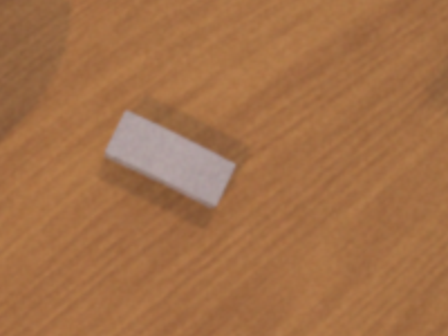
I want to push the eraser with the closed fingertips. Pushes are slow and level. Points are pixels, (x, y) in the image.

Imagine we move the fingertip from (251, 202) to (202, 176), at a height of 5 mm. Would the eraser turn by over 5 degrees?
No
